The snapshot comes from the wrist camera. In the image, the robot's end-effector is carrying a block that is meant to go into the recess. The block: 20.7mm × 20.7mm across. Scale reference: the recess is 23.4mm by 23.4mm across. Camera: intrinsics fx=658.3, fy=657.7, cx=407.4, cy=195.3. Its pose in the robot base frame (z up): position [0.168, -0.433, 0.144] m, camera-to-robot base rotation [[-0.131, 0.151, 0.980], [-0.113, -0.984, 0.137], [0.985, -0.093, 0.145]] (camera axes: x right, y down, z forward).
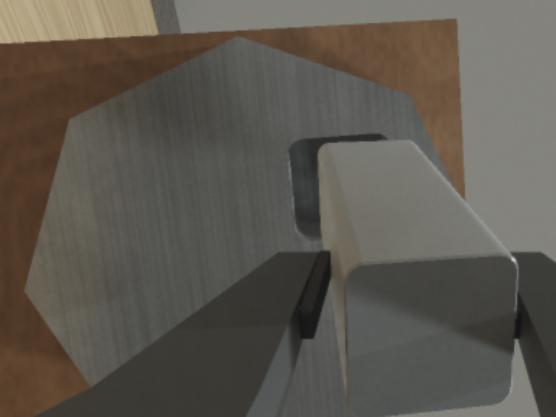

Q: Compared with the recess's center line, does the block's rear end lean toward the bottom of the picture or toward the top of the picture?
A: Down
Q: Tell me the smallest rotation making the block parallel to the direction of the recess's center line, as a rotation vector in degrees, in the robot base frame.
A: [0, 0, -6]
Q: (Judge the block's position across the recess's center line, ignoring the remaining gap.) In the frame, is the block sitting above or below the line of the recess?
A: Above
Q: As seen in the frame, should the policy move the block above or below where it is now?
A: Below
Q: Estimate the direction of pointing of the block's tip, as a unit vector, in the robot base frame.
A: [0.90, 0.43, -0.01]
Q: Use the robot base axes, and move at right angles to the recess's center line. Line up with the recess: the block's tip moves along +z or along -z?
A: -z
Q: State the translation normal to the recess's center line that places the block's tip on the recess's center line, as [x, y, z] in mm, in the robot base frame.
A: [0.4, -1.2, -4.7]
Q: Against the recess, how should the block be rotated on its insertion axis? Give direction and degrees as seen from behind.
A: Anticlockwise 3°
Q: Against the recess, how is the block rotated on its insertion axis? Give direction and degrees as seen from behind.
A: Clockwise 3°
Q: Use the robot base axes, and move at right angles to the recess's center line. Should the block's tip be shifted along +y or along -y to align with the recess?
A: -y
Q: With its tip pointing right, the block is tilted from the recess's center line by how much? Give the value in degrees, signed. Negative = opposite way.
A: -1
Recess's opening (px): [343, 187]
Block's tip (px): [369, 189]
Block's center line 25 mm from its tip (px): [386, 229]
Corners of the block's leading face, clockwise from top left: [317, 142], [417, 139], [417, 232], [321, 238]
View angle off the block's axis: 18°
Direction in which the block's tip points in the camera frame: [-0.17, -0.29, 0.94]
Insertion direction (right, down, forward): [-0.16, -0.19, 0.97]
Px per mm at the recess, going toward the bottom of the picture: 4.3
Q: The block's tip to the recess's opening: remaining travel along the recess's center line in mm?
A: Hard to tell from nearly end-on: probably 9 to 25 mm. A look from the side would help.
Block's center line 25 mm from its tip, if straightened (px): [383, 215]
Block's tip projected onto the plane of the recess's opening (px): [363, 180]
